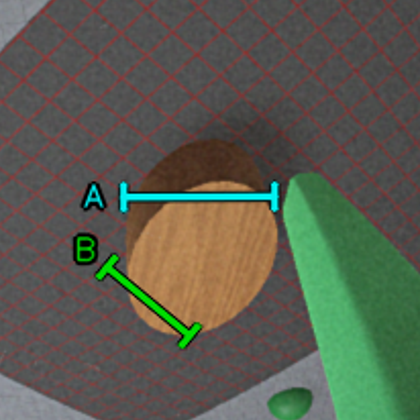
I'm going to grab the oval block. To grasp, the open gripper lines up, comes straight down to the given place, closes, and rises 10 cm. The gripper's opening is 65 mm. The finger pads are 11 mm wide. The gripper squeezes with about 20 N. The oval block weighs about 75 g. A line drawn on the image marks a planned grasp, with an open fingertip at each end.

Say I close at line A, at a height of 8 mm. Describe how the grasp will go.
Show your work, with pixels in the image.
Open fingertips: [123, 197] and [274, 196]
Way in: clear.
The fingers overlap it by 20 mm from their tips.
Width at the pads: 57 mm
Once gripped, the pads press on it about 15° from head-on.
Weight: about 75 g
Center of mass: [197, 244], 22 mm horizontally from the middle of where it's gripped
The pads can hold that.
Answer: It's held firmly, and lifts cleanly.
